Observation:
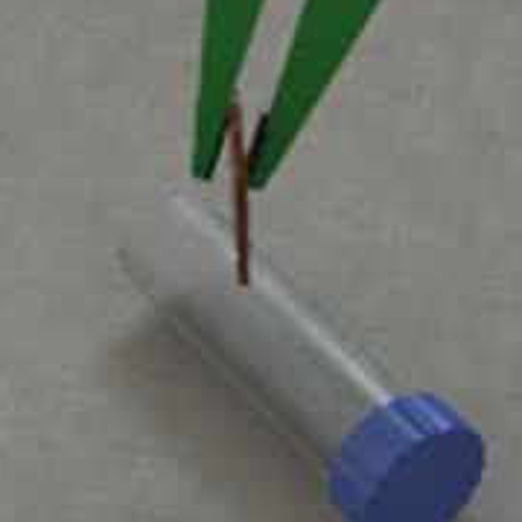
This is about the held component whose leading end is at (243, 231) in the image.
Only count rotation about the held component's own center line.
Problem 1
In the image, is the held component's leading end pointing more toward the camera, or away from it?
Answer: Toward
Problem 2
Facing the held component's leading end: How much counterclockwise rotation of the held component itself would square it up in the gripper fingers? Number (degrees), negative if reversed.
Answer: -16.1
